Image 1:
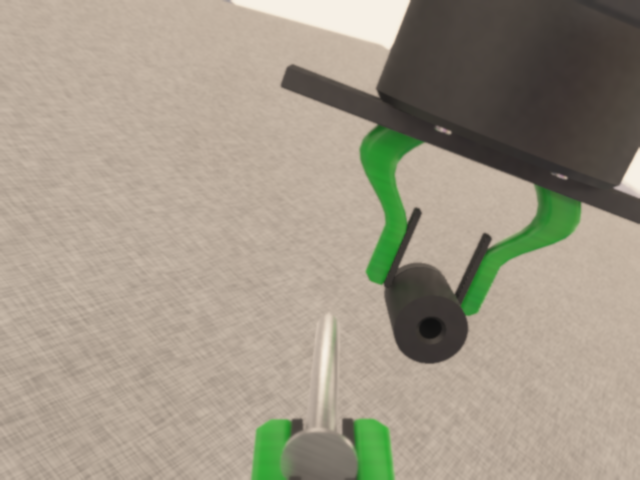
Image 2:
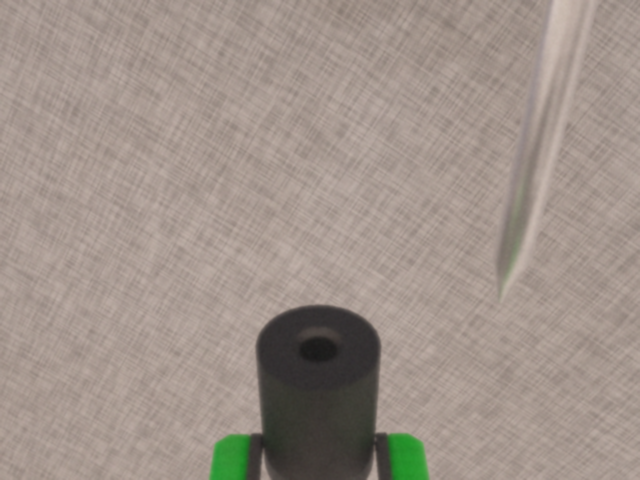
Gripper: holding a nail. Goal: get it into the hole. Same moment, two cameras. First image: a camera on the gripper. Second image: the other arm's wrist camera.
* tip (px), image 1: (329,312)
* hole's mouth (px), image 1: (431,330)
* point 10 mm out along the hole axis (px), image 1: (437,346)
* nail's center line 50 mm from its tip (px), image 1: (321,421)
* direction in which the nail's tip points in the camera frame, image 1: [0.04, -0.29, 0.96]
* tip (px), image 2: (500,301)
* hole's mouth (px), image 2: (318,344)
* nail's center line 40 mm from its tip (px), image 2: (560,49)
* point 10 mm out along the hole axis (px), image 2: (318,295)
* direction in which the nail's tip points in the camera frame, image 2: [-0.04, 0.84, 0.54]
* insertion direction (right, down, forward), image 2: [0.00, 0.84, 0.55]
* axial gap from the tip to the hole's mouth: 7.2 mm
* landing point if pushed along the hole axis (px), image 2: (493,335)
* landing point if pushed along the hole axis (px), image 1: (328,301)
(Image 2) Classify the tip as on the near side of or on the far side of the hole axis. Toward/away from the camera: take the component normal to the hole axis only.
far side
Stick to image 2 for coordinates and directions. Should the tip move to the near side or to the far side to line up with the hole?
near side
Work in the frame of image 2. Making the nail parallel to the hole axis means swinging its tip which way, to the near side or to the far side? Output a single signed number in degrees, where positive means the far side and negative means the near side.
+1.1
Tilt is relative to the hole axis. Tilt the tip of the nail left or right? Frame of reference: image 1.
Left
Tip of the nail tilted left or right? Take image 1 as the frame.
Right
